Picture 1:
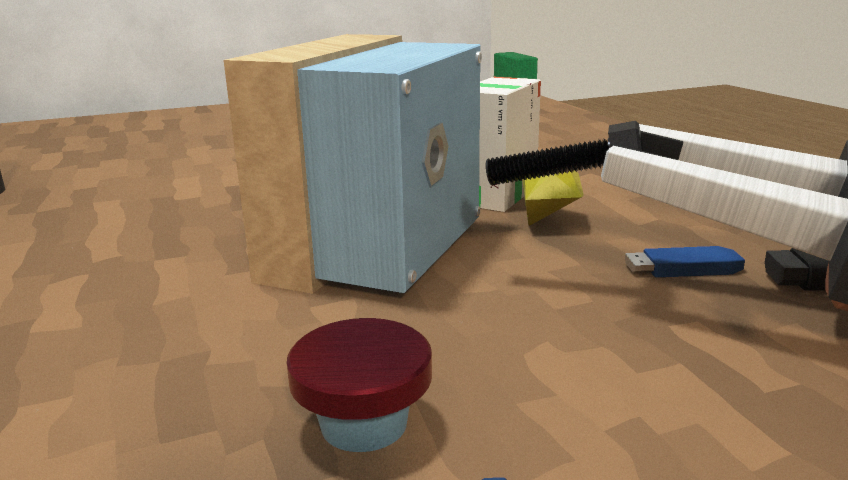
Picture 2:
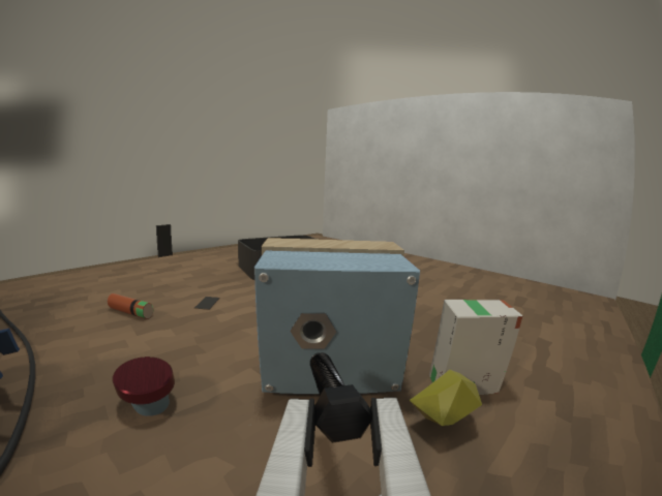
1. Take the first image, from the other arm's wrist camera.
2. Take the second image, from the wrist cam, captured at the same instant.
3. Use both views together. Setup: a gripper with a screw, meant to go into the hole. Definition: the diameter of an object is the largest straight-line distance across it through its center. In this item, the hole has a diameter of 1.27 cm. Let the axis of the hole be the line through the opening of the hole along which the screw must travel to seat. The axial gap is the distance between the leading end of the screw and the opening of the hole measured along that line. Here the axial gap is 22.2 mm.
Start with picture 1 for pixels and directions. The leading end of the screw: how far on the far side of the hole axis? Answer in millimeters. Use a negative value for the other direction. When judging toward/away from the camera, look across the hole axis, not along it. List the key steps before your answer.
Picture 1: leading end at (489, 172), hole at (436, 154)
Picture 2: leading end at (320, 362), hole at (313, 331)
Let g be the gap along the axis, d the offset away from picture 1's camera, and s the offset downward in picture 1
s ≈ 5.6 mm
In picture 1 it looks 22.7 mm out along the axis: 0.93 g + 0.36 d = 22.7
In picture 2 it looks 3.6 mm across the axis (right is positive): 0.95 d - 0.32 s = 3.6
Solving: g = 22.2 mm, d = 5.7 mm
=> 5.7
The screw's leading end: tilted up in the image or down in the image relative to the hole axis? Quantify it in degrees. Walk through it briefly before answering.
Leading end at (489, 172)
50 mm back along its center line: (610, 151)
If it were straight, that would be at (609, 183)
The difference has a component of 31.5 px up in the image
At about 2.54 px/mm, that's 31.5 / 2.54 = 12.4 mm
Its rear end leans asin(12.4 / 50) = 14° that way, so its leading end points down in the image
=> Down, 14°
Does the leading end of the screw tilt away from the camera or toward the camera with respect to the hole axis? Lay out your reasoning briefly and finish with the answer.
If it were straight, the screw would be seen about 73° from end-on
It's seen about 76° from end-on
Its rear end leans 76 - 73 = 3° away from the camera, so its leading end points toward the camera
=> Toward
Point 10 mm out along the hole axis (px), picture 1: (459, 156)
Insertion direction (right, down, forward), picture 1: [-0.92, -0.13, 0.36]
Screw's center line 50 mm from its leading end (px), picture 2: (339, 406)
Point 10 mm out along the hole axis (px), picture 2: (313, 340)
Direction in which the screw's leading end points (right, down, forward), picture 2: [-0.18, 0.01, 0.98]
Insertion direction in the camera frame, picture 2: [-0.06, -0.21, 0.98]
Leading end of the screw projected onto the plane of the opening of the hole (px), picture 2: (319, 341)
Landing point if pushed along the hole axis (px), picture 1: (440, 167)
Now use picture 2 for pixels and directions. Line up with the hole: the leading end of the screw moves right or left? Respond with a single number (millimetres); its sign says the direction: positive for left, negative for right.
3.4
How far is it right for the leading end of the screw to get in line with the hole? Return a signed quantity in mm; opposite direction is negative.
-3.4
